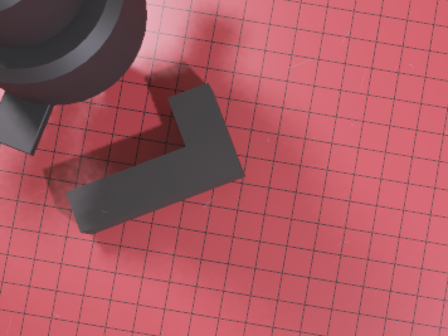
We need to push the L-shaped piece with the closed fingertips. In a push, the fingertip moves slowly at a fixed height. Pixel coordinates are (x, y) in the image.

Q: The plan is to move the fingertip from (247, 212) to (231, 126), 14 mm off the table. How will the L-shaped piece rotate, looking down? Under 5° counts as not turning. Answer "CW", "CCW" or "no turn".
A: CCW
